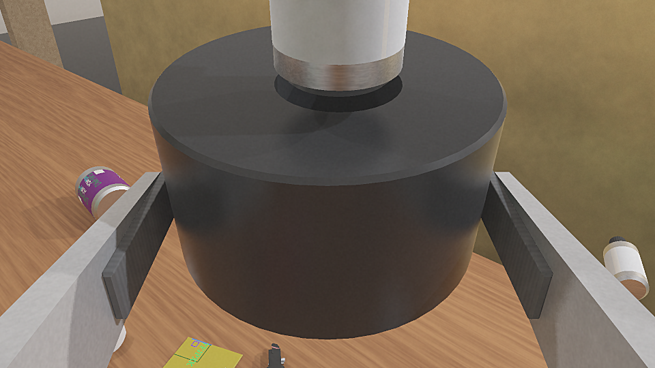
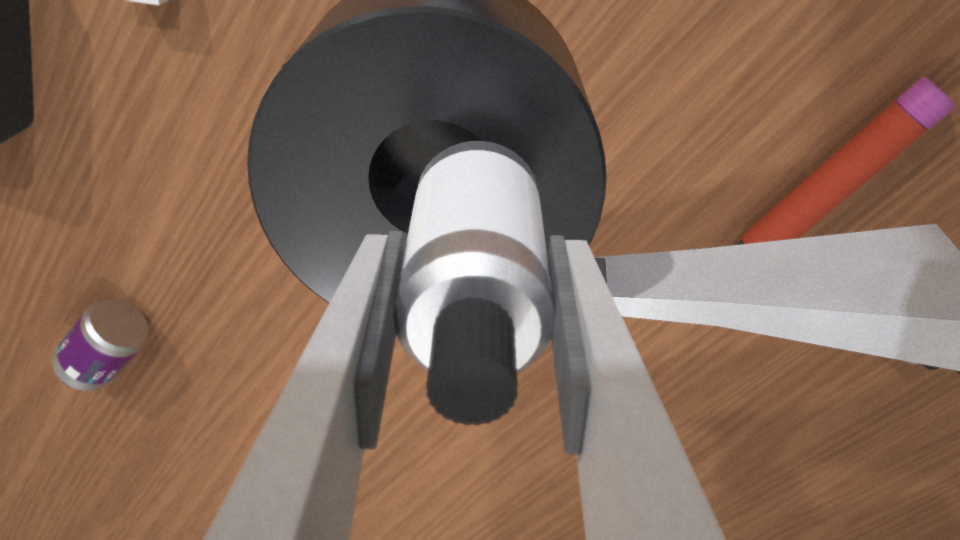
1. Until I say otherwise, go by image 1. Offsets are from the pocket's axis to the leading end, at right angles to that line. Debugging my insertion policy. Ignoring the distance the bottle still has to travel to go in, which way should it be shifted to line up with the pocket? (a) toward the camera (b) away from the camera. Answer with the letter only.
b

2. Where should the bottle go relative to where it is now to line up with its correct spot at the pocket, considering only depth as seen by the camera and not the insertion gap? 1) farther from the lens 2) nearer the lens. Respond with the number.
1

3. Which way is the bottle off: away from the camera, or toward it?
toward
